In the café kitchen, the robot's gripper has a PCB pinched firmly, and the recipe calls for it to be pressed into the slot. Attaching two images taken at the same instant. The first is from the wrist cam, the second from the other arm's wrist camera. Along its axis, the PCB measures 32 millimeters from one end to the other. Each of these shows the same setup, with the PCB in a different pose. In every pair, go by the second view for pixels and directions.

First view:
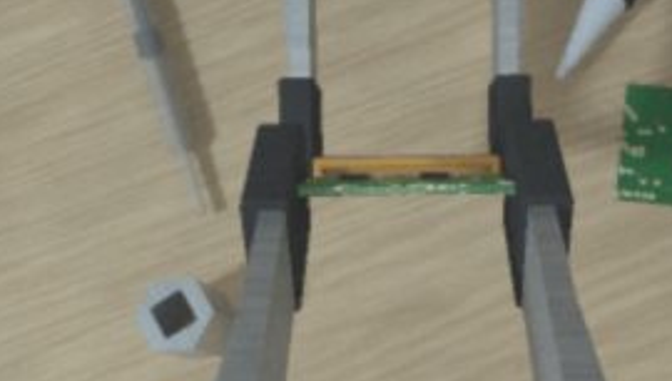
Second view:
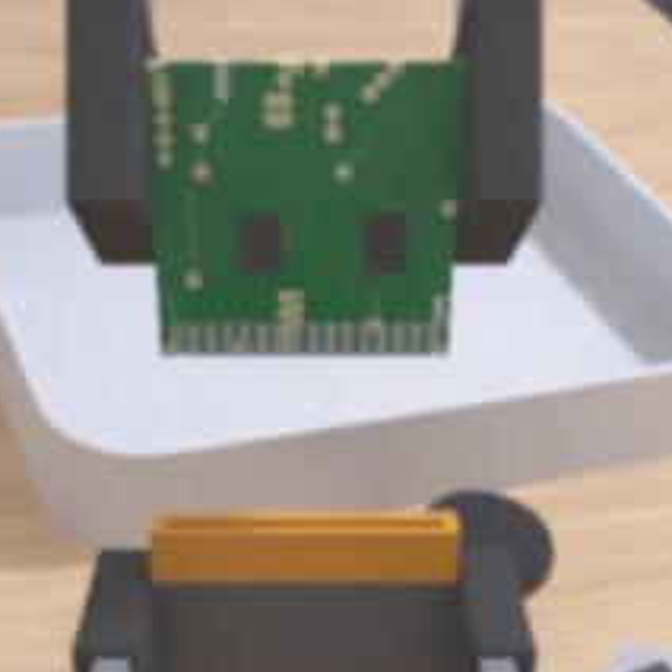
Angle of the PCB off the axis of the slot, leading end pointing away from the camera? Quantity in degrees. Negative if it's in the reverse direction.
0
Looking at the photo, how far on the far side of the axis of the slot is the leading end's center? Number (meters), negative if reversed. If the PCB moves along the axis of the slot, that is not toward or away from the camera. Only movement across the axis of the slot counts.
0.0000
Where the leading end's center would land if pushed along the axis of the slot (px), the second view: (304, 521)

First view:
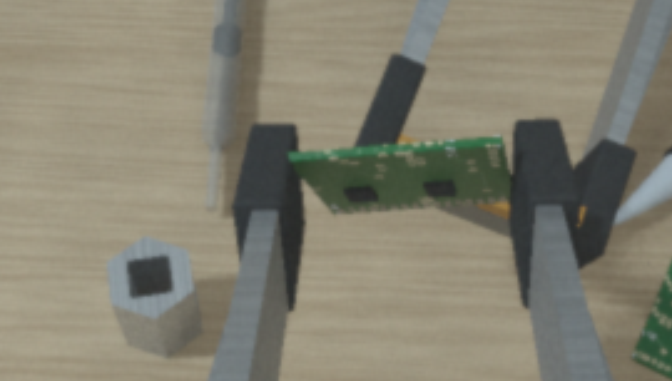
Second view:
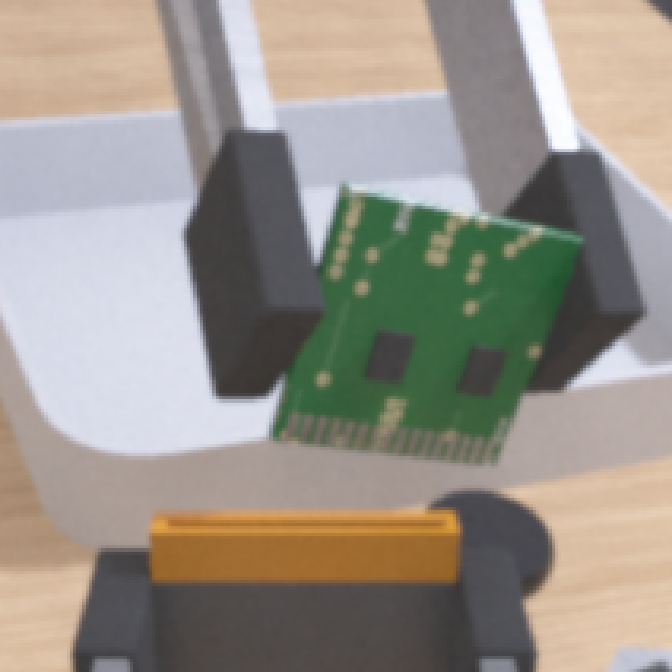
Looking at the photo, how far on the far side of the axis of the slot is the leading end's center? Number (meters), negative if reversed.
0.0099
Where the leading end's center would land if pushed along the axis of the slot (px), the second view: (384, 492)

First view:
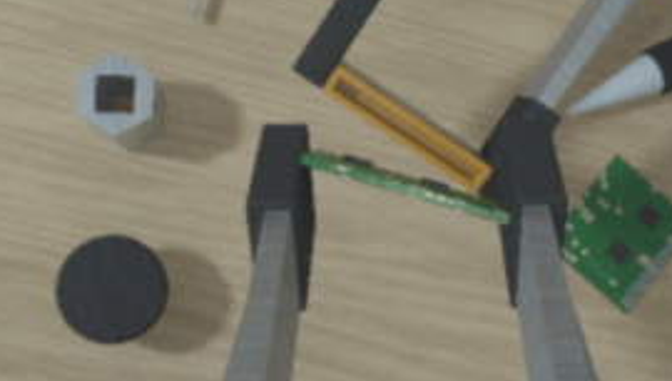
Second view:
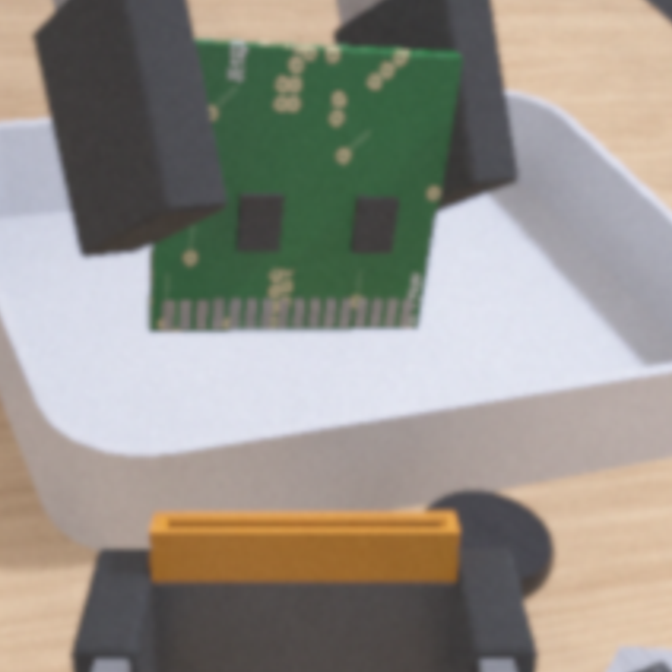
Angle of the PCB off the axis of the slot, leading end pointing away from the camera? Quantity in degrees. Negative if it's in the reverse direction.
5
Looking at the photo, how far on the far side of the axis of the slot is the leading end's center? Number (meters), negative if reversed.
0.0054
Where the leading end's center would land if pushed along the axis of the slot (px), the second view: (287, 505)

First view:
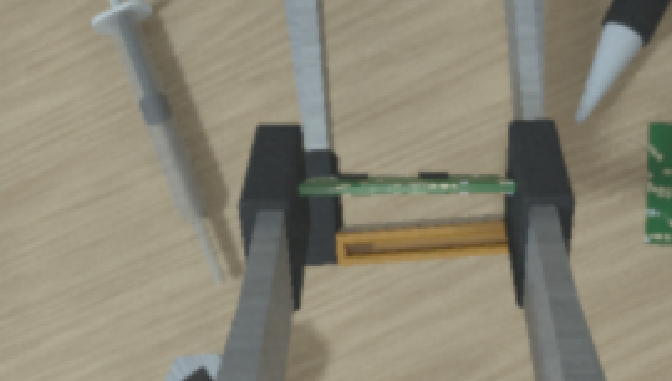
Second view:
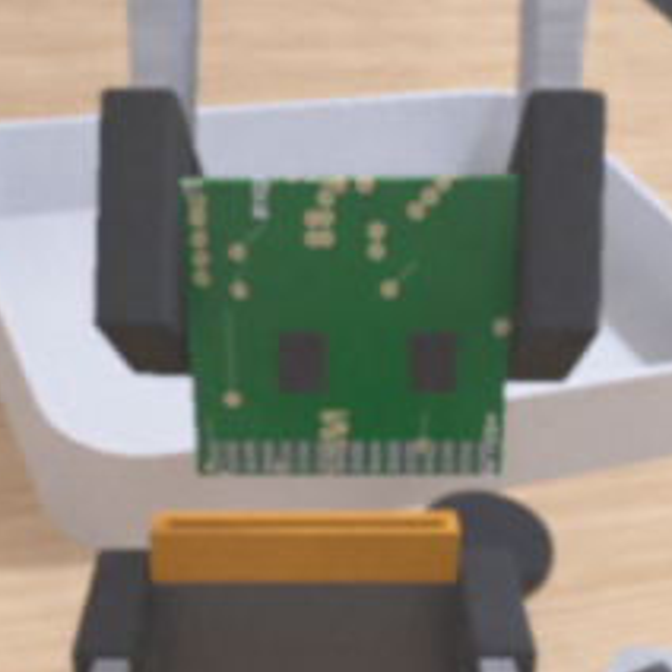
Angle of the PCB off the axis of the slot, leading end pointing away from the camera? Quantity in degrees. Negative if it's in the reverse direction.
0
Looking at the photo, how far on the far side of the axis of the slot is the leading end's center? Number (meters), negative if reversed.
-0.0138
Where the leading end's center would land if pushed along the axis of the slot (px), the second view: (346, 569)

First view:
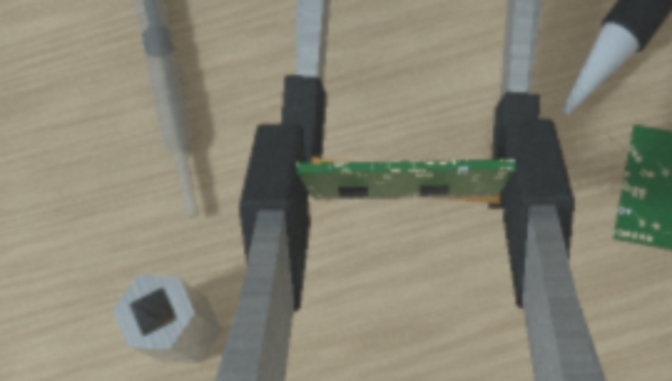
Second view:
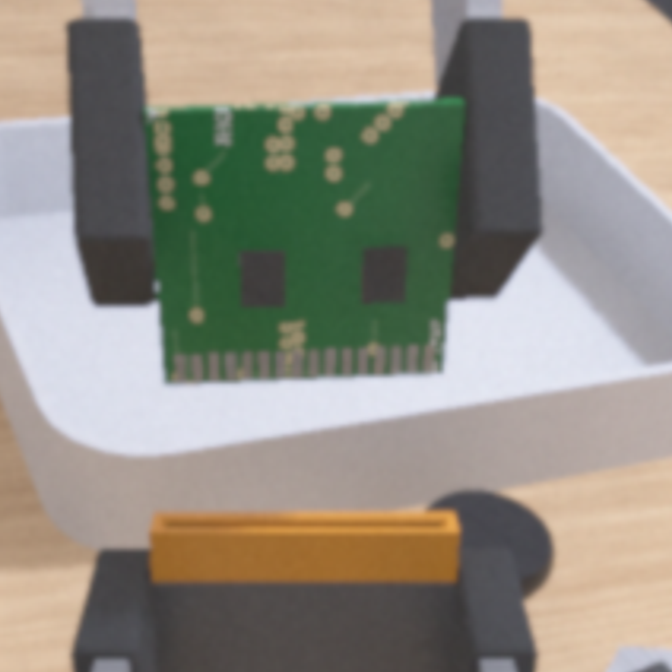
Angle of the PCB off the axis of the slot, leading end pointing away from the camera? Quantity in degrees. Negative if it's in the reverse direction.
9
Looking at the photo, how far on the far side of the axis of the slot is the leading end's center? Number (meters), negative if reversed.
0.0025
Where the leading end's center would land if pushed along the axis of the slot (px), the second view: (304, 513)
